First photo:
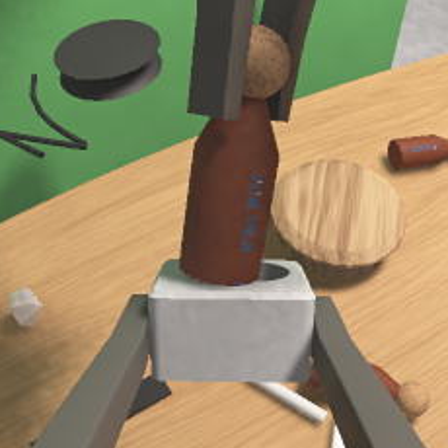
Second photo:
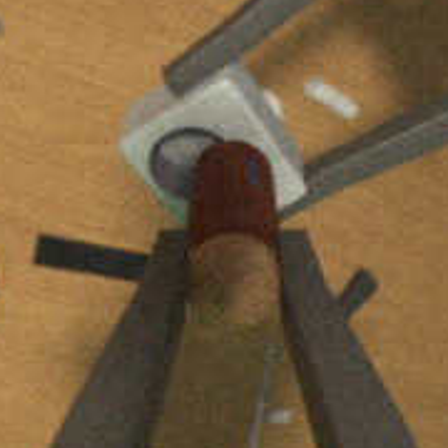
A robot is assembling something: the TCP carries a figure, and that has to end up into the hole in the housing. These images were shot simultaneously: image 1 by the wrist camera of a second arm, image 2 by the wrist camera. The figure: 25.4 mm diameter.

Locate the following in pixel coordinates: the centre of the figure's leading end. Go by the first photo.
(219, 271)

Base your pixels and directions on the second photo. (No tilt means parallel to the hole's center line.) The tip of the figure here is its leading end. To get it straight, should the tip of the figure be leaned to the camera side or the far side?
Lean it 9° to the camera side.

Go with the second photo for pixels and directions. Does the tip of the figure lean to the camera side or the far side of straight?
It leans to the far side, by 9°.

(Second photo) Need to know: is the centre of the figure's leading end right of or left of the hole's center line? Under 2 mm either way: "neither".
right

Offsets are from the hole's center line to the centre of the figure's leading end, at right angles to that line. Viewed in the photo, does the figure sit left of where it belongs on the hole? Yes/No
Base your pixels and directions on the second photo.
No

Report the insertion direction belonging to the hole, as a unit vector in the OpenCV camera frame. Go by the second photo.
[0.01, -0.62, 0.78]

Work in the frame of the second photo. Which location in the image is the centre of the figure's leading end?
(232, 177)

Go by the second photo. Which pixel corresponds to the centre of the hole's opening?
(191, 165)

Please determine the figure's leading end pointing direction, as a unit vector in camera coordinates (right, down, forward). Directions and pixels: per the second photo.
[0.01, -0.50, 0.87]

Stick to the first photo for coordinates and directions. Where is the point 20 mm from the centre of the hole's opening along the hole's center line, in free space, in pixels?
(250, 210)

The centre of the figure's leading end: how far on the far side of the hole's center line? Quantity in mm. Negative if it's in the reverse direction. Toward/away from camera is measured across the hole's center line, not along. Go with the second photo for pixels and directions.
3

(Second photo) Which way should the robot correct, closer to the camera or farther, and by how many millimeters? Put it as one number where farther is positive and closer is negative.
-3 mm

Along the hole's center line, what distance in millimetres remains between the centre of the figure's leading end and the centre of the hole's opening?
2 mm

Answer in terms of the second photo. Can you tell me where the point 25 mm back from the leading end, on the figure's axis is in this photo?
(232, 211)

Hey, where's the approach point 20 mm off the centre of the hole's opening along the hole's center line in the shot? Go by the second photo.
(188, 199)

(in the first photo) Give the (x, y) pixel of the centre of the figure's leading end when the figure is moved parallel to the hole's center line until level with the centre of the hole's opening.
(218, 277)

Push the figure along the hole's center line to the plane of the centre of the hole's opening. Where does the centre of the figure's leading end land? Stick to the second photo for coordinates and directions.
(232, 174)

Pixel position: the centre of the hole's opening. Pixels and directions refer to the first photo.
(248, 270)

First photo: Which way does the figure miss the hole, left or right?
left

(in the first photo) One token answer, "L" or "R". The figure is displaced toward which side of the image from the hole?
L
